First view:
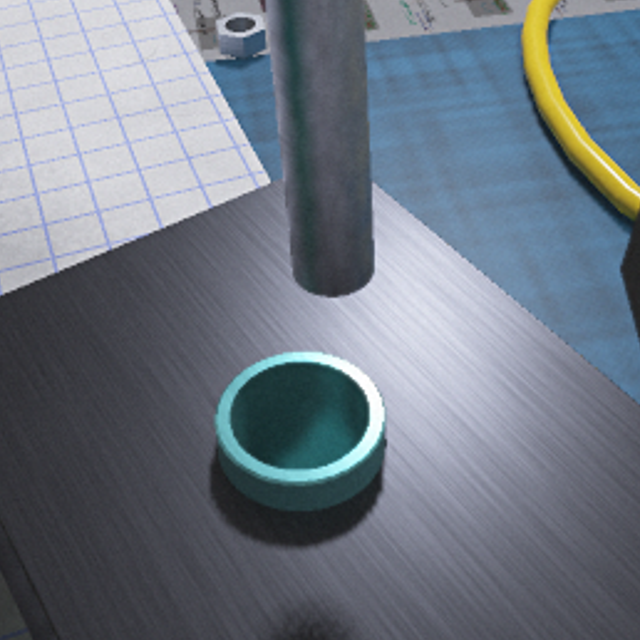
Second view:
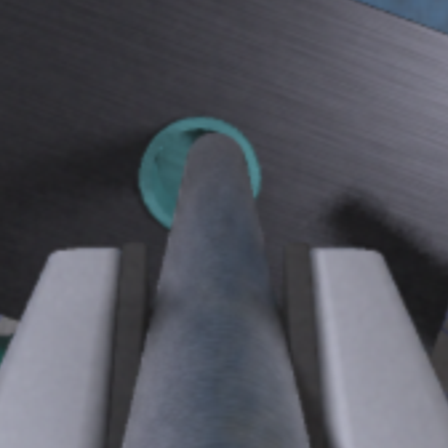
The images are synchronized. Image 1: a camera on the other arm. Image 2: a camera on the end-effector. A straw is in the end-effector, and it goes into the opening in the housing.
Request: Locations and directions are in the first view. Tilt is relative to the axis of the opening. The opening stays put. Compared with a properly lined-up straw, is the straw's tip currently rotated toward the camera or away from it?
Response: The tip is rotated 2° away from the camera.

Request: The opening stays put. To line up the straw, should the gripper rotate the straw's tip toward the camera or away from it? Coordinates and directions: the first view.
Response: Rotate the tip 2° toward the camera.

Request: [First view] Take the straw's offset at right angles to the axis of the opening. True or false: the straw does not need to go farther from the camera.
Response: True

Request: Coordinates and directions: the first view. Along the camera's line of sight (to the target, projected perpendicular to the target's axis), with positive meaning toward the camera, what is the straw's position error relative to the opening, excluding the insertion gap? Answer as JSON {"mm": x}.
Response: {"mm": -2}

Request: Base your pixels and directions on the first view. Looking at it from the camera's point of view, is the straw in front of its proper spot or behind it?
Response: behind

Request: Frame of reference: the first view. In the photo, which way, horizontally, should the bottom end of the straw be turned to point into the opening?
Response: Left

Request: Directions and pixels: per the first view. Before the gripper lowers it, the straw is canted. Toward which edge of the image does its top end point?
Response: Left

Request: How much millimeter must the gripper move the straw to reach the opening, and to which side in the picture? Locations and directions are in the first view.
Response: 5 mm to the left

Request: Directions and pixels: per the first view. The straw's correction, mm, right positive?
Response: -5 mm
